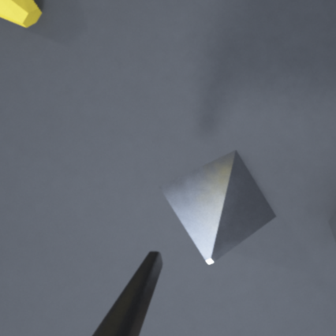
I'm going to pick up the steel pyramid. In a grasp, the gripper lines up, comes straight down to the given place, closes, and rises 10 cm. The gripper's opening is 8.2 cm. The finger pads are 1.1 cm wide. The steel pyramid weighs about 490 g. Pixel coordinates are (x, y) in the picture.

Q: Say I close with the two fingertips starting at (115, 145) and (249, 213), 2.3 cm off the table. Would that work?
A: No
